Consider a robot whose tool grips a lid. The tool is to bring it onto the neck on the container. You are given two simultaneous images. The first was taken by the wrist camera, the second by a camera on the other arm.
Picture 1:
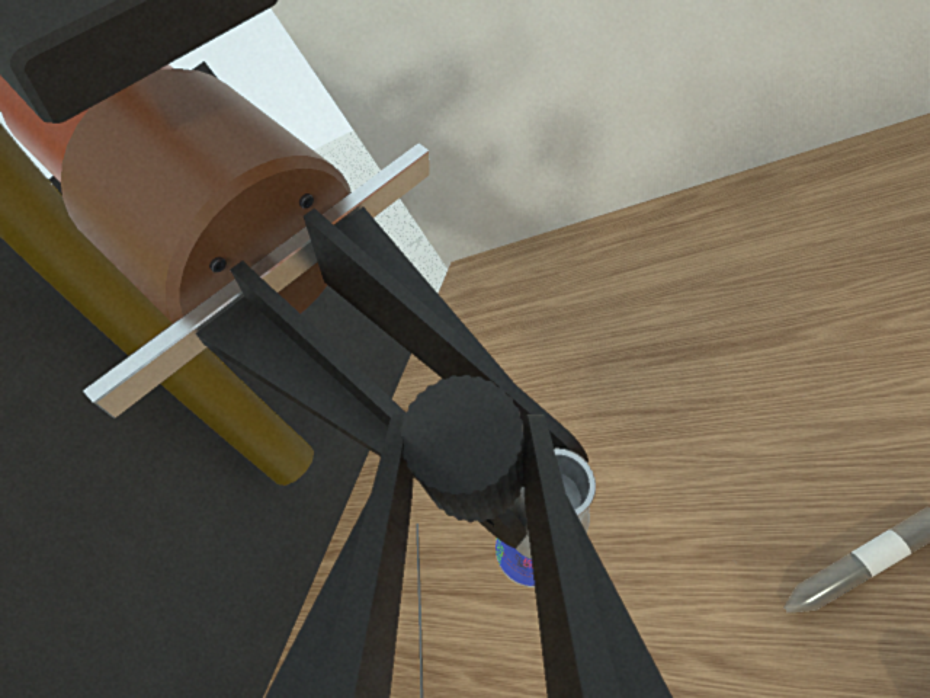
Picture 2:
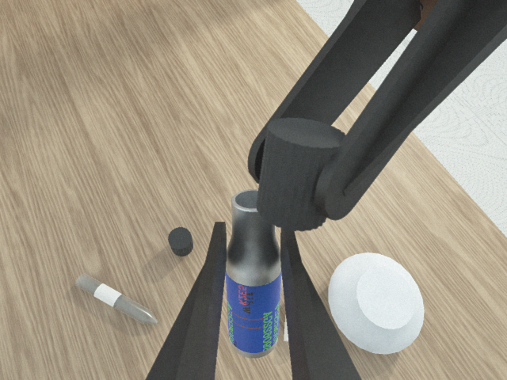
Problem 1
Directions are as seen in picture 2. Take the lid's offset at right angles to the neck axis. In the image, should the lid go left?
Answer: Yes
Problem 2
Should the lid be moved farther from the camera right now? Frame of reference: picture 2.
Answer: Yes
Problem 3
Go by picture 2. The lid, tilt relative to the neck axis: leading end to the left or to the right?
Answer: left
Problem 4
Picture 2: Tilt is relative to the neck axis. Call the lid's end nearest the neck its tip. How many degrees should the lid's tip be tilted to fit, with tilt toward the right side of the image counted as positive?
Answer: 7°
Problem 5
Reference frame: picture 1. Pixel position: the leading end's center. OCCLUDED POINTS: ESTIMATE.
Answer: [474, 470]
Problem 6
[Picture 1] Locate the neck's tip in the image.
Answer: [559, 482]
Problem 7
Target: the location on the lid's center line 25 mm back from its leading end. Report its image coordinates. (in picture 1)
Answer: [462, 437]
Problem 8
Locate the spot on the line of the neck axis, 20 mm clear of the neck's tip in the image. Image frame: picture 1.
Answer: [572, 454]
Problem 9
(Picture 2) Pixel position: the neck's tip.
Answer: [253, 199]
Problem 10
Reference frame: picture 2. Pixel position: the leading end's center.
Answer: [291, 209]
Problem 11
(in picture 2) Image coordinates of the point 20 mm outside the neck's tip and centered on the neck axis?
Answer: [253, 152]
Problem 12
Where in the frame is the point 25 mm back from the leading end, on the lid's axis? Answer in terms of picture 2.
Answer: [305, 142]
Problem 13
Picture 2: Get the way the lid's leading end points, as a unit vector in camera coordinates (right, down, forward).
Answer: [-0.12, 0.86, 0.50]
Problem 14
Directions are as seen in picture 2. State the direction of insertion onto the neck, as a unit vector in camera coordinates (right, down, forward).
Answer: [0.00, 0.88, 0.47]
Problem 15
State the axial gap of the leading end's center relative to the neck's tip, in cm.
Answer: 0.53 cm
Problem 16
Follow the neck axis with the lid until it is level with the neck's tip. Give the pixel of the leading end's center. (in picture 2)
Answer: [290, 222]
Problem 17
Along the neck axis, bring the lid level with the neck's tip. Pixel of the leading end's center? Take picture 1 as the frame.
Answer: [474, 477]
